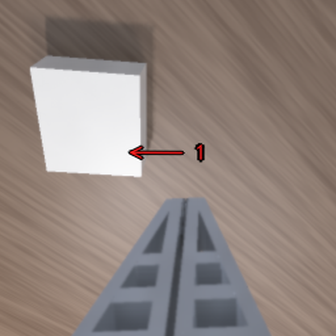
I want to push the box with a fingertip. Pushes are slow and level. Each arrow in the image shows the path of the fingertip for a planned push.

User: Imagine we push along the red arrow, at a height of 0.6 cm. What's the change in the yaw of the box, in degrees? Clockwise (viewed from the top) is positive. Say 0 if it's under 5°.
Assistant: 17
